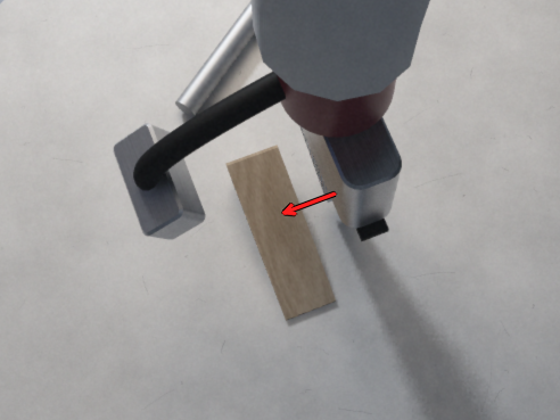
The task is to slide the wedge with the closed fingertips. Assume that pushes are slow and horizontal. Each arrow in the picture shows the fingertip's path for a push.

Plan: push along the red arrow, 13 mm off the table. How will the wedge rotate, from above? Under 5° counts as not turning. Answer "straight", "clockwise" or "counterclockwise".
straight
